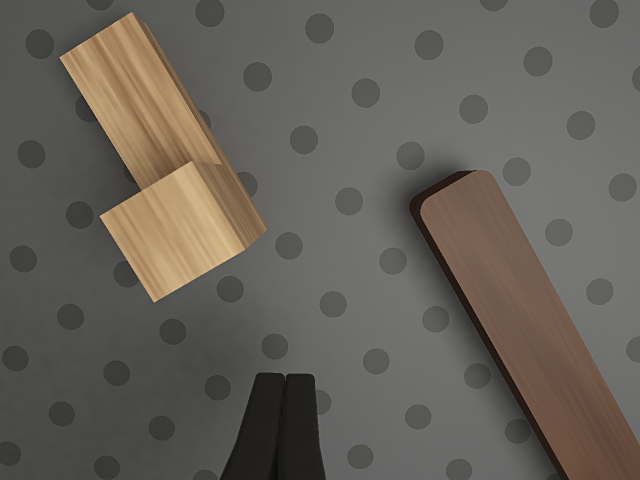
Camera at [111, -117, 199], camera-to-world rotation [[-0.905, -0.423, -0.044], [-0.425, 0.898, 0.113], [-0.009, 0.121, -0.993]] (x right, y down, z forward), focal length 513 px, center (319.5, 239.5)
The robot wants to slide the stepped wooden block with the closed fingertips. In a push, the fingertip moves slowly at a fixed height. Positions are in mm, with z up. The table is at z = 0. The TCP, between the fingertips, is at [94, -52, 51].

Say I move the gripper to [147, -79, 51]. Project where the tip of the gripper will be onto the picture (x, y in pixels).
[158, 241]

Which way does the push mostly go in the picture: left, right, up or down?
up

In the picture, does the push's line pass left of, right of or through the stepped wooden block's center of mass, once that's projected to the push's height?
Left of it

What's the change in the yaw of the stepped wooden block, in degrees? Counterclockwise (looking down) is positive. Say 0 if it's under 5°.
-13

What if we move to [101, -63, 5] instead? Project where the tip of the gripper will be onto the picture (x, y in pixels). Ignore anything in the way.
[290, 315]

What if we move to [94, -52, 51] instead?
[283, 398]

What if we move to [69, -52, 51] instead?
[359, 432]

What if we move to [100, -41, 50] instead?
[253, 417]
